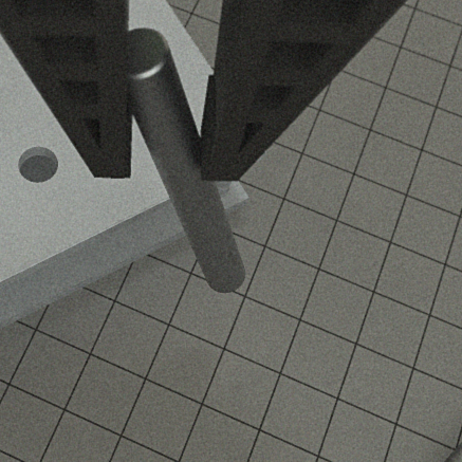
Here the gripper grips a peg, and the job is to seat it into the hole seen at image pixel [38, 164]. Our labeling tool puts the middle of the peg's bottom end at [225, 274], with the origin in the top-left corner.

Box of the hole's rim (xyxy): [18, 146, 58, 182]
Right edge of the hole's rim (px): [57, 166]
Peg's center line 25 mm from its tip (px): [205, 222]
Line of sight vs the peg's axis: 23°
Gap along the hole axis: 11 mm
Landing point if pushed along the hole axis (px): [219, 291]
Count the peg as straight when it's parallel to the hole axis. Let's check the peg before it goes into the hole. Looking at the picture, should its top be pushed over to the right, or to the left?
Right
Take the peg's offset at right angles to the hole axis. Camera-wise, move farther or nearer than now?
Farther
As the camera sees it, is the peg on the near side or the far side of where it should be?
the near side
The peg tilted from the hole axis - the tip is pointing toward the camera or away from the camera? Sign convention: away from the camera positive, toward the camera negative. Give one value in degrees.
-1
